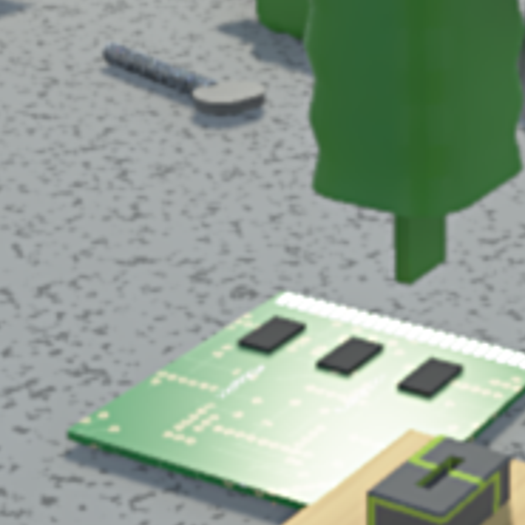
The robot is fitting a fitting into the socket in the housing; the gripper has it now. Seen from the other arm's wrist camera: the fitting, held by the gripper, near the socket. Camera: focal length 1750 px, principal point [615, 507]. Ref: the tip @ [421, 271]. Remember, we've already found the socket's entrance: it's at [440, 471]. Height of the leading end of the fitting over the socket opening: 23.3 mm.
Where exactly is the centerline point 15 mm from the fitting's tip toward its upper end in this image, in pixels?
[418, 133]

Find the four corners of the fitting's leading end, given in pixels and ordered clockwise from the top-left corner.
[394, 283], [432, 257], [447, 260], [410, 286]

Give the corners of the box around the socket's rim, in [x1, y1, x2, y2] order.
[413, 454, 466, 489]

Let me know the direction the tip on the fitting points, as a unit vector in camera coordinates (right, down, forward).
[-0.04, 0.85, 0.52]

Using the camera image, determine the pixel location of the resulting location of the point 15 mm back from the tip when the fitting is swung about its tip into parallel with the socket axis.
[423, 133]

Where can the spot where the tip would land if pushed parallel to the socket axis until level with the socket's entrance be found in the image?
[418, 464]

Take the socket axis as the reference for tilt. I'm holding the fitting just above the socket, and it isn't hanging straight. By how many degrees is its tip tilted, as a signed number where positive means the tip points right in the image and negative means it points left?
1.7°

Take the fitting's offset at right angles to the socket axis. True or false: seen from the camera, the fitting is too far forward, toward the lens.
False

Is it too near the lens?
No

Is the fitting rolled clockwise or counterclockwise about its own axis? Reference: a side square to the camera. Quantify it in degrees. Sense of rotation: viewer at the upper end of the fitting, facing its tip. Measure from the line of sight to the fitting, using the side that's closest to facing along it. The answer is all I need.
30.5 degrees clockwise

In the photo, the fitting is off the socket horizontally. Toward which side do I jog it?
The right side
